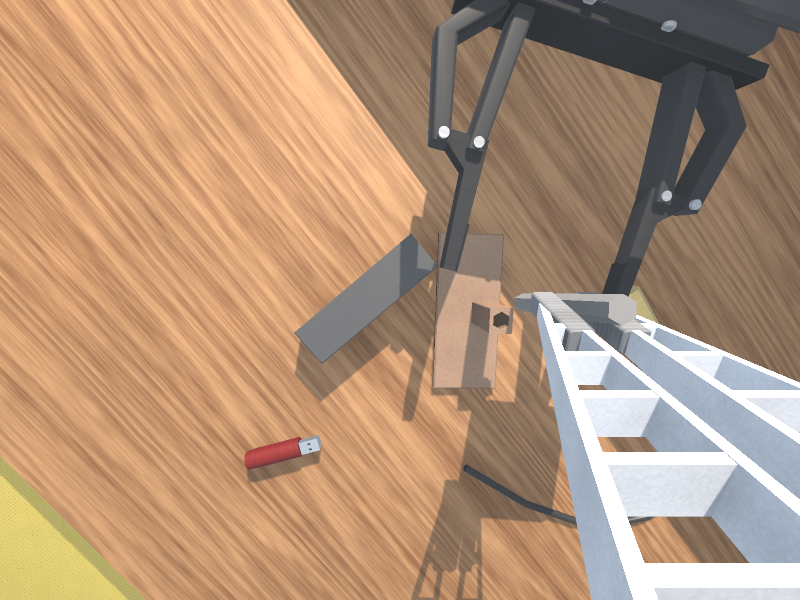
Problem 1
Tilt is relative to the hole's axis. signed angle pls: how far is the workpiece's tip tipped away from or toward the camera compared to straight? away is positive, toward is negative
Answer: +4°
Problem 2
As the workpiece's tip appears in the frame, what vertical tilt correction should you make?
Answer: Tip tilted up
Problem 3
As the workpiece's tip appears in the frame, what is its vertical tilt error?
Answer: Tip tilted down
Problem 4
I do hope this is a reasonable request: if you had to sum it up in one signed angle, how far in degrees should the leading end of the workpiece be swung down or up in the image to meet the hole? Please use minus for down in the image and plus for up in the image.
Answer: +3°
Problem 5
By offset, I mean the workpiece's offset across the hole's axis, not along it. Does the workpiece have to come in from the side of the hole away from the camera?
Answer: Yes
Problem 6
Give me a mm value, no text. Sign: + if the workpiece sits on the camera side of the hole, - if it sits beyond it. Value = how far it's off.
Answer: -5.7
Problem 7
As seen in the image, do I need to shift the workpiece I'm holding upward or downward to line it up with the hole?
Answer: downward
